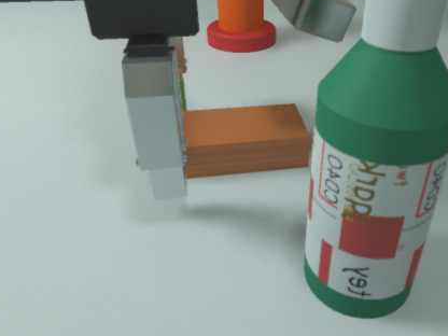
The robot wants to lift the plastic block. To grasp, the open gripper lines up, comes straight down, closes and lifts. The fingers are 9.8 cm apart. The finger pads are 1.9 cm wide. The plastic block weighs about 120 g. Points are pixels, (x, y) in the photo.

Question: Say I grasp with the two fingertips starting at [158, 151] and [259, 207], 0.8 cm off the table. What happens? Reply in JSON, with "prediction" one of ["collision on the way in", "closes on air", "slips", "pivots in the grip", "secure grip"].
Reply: {"prediction": "slips"}
